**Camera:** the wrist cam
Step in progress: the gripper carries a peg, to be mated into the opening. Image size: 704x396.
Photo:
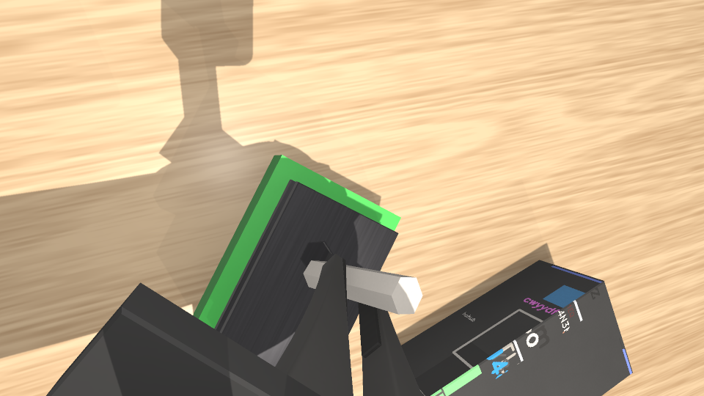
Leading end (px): (316, 273)
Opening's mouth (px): (317, 256)
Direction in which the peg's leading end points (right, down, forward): [-0.54, 0.04, 0.84]
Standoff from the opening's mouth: 11.7 mm
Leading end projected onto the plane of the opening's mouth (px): (309, 265)
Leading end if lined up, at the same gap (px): (324, 264)
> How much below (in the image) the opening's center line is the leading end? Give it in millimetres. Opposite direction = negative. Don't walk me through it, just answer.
3.5
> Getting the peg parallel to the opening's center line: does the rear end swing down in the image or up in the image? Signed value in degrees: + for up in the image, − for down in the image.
-7
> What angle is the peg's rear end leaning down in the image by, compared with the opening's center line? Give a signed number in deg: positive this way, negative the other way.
-7
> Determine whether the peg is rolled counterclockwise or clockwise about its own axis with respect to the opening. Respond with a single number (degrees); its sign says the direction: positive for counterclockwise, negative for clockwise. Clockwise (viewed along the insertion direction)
-12
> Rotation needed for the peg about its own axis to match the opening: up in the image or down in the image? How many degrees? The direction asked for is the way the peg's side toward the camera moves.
Down, 12 degrees
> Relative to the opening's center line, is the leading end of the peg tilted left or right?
Left
